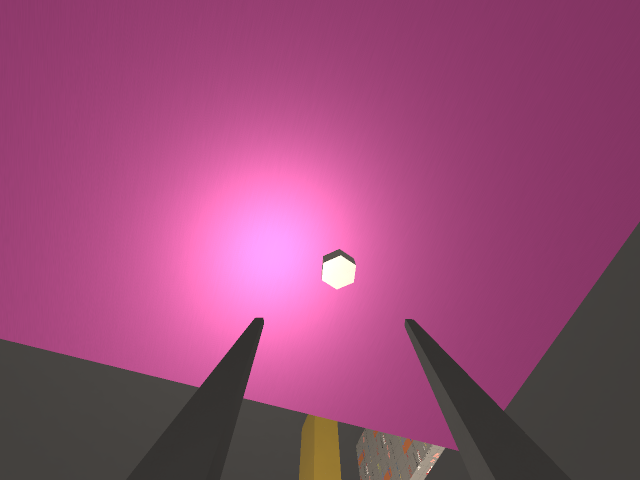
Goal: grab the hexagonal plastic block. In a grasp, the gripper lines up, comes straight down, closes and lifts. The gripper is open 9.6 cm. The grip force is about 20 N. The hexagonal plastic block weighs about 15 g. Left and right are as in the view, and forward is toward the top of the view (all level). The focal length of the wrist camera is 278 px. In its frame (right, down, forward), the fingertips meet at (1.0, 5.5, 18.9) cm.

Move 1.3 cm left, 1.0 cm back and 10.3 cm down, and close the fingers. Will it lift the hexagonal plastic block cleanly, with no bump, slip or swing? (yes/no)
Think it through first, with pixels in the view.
Open fingertips: (270, 269) and (362, 271)
Their height above the table: 0.4 cm
Way in: clear.
The fingers overlap it by 1.4 cm from their tips.
Width at the pads: 3.3 cm
Once gripped, the pads press on it head-on.
Weight: about 15 g
Center of mass: (338, 268), 0.5 cm horizontally from the middle of where it's gripped
The pads can hold that.
Answer: yes

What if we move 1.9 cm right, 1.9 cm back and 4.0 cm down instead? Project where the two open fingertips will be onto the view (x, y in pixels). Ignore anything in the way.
(297, 311) and (411, 312)

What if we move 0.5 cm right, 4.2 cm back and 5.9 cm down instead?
(283, 321) and (386, 322)

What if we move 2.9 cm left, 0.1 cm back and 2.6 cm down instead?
(232, 302) and (357, 303)

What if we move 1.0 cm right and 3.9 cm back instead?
(281, 366) and (413, 368)

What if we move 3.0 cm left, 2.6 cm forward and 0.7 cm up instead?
(211, 291) and (364, 293)

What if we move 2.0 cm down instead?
(268, 304) and (396, 306)

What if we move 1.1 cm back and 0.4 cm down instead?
(265, 331) and (401, 332)

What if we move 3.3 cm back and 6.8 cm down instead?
(279, 307) and (380, 309)
